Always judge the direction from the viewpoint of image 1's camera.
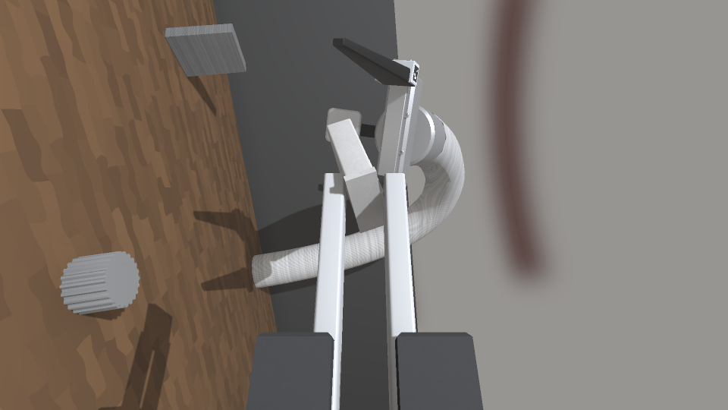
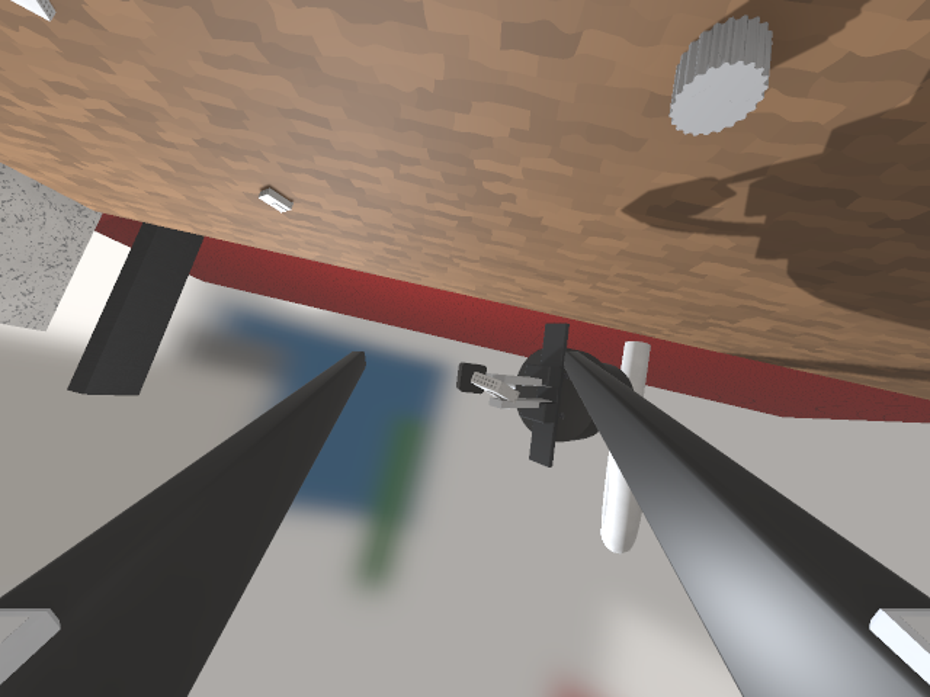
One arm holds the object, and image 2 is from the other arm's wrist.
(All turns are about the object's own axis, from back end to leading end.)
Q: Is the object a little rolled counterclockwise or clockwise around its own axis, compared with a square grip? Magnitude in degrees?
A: 9.2 degrees counterclockwise
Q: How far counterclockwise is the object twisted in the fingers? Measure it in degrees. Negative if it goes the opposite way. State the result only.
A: +9.2
